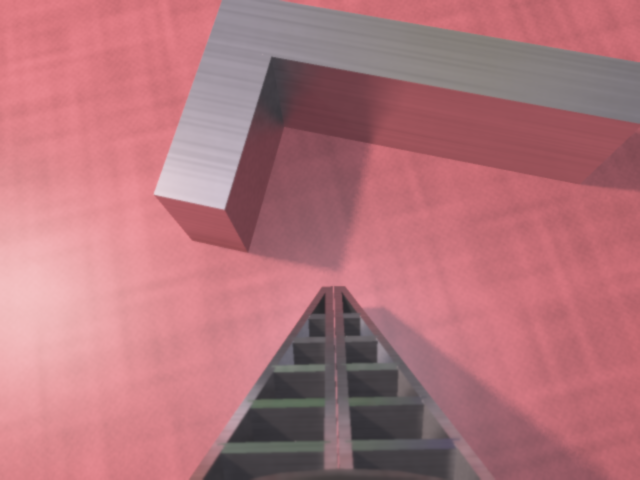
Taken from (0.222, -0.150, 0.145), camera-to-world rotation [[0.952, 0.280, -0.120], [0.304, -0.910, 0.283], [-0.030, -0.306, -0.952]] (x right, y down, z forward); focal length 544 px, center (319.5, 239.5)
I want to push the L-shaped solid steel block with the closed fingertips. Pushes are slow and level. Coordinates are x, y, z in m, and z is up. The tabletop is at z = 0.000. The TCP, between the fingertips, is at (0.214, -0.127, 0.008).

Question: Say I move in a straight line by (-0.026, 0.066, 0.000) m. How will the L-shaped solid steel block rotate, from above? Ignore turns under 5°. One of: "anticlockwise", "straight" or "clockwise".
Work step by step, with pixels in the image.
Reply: The push goes from (334, 314) to (314, 75).
In the image, it goes mostly up.
The center of mass is at (361, 110). Projected to the push's height, it's at (360, 128).
The push's line passes left of the center of mass.
Pushing up, left of the center of mass, turns it clockwise.
Answer: clockwise

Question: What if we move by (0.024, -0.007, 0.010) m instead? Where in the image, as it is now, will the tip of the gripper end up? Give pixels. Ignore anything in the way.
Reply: (424, 367)

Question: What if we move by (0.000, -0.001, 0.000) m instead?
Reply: (333, 317)

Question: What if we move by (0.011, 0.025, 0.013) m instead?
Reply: (408, 221)
